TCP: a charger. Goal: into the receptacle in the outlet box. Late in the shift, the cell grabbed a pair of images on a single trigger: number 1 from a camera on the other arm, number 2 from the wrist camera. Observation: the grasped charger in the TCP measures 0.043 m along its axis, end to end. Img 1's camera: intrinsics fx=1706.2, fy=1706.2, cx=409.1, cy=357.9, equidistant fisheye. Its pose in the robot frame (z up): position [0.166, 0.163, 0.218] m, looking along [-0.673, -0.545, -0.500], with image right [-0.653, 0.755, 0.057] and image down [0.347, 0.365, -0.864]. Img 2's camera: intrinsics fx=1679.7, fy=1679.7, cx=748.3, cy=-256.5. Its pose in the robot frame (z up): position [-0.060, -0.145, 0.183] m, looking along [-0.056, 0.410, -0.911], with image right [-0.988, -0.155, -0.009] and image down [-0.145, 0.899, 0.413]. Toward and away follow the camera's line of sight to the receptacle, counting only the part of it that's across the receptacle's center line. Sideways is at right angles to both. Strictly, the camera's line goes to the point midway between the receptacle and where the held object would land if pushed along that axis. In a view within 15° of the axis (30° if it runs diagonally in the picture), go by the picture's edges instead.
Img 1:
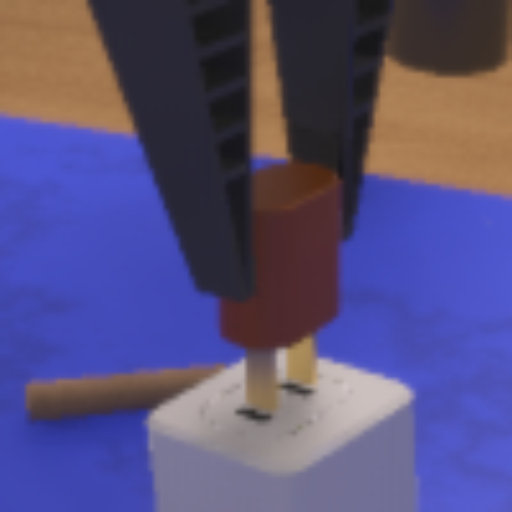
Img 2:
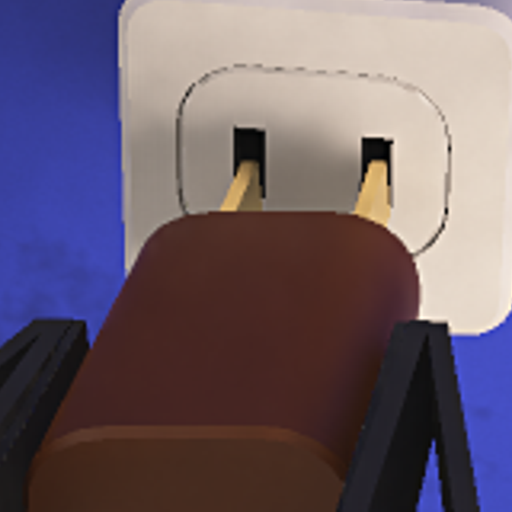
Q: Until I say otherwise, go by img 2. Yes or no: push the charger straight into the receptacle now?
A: No. Roll the charger 5° clockwise, as seen from its tail end. Shift the charger 1.2 mm to the left and 0.9 mm toward the viewer. Then slide it straight in.

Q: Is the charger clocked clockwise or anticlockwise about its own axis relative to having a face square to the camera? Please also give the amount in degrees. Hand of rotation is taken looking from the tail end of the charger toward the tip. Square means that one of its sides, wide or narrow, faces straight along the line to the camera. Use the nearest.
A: anticlockwise, 22°

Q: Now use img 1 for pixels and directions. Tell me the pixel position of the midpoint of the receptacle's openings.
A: [275, 401]

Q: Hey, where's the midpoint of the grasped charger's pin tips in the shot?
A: [282, 395]

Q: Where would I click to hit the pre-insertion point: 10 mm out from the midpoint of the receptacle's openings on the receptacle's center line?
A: [272, 354]

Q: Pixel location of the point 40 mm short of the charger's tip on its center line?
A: [277, 198]

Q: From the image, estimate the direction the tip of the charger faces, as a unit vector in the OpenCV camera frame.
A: [-0.01, 0.89, 0.45]

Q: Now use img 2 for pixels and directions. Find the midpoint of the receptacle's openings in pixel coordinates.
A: [313, 167]

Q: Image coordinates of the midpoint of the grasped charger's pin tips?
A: [317, 186]

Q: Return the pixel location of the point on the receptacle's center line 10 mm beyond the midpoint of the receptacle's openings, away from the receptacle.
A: [287, 225]

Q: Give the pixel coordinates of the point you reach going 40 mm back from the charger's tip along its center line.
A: [201, 492]

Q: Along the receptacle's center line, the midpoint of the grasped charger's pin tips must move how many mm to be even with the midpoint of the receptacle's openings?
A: 1.4 mm

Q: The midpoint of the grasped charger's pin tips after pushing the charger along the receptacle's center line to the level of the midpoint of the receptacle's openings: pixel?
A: [321, 178]

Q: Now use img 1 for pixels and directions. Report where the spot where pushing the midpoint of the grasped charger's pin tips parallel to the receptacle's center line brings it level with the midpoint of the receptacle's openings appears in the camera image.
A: [283, 401]
